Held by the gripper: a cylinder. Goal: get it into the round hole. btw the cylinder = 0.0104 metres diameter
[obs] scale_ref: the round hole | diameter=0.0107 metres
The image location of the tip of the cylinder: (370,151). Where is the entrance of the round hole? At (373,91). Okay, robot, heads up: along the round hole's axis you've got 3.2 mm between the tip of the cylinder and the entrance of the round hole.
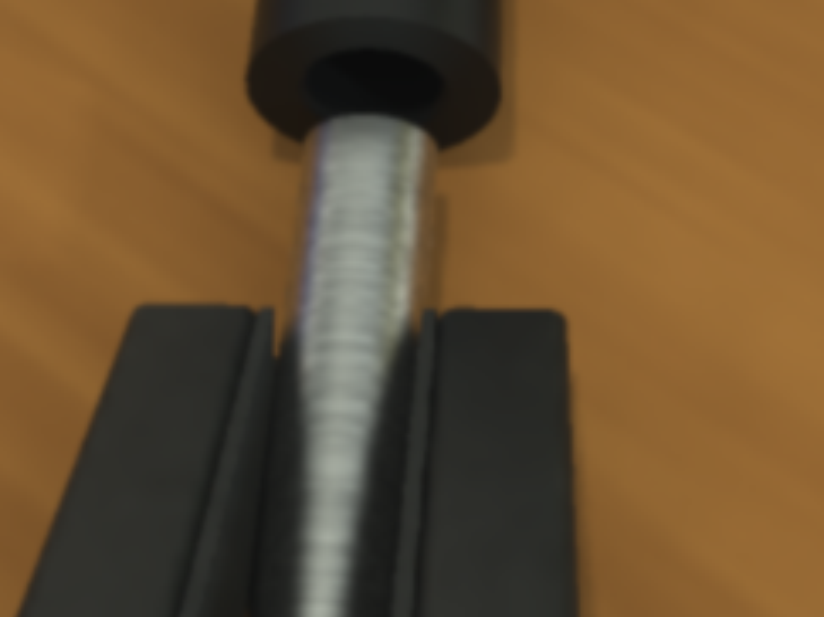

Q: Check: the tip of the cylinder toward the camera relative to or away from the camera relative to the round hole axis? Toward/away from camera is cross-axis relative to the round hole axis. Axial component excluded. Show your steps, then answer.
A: Leading end at (370,151), round hole at (373,91)
Gap along the axis ≈ 3.2 mm
Pushed straight in, it lands at (373,115)
Its miss has a component of 24.4 px away from the camera
Scale that way ≈ 7.0 px/mm
Offset = 24.4 / 7.0 = 3.5 mm
=> Away
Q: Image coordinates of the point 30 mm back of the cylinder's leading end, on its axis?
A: (331,557)
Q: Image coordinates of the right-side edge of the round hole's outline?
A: (441,95)
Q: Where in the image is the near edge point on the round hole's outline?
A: (376,52)
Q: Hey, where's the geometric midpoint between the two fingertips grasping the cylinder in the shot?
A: (349,381)
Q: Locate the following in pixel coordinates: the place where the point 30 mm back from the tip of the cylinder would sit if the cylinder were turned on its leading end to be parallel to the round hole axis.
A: (340,555)
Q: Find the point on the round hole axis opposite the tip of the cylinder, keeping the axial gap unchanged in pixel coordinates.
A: (370,126)
